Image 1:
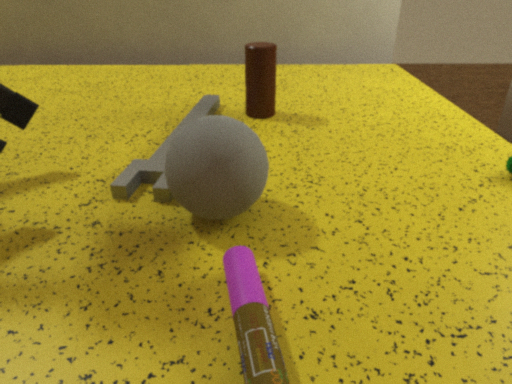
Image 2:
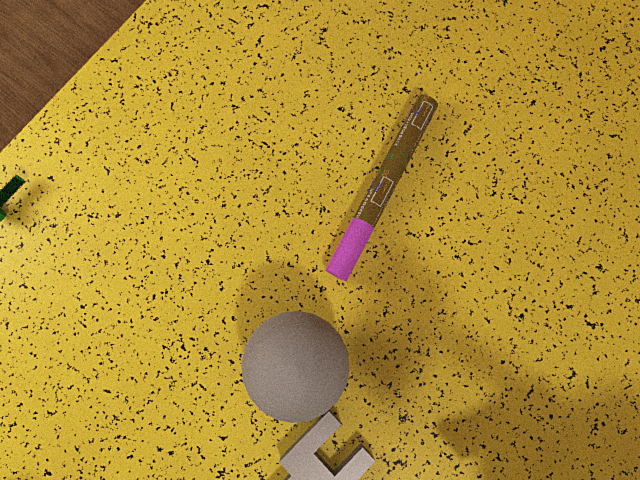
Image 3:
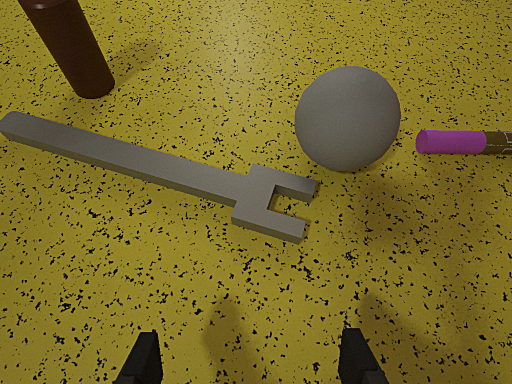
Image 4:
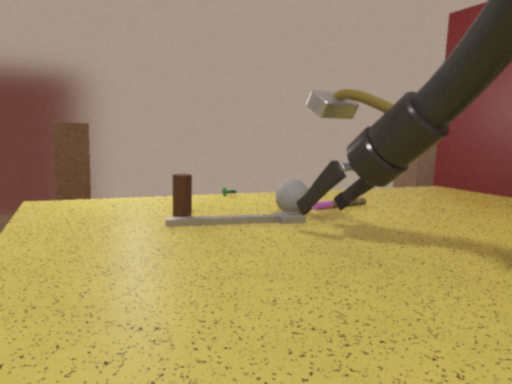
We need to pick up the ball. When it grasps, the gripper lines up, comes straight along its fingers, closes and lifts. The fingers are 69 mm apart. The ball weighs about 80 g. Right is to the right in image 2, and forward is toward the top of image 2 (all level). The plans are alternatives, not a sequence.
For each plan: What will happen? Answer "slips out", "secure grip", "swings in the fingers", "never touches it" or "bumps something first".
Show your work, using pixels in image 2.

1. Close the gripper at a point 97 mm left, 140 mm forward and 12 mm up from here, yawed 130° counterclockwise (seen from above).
Open fingertips: [218, 331] and [339, 302]
Their height above the table: 52 mm
Way in: clear.
Between the pads: nothing. They close 4 mm short of it.
Answer: never touches it

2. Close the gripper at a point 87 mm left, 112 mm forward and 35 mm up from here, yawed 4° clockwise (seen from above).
Open fingertips: [257, 437] and [329, 315]
Their height above the table: 75 mm
Way in: clear.
Between the pads: nothing. They close 6 mm short of it.
Answer: never touches it

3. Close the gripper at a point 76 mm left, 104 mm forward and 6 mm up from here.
Open fingertips: [287, 440] and [343, 326]
Their height above the table: 46 mm
Way in: clear.
The fingers overlap it by 11 mm from their tips.
They meet a corner or a slope.
That's too steep for friction to hold.
Answer: slips out
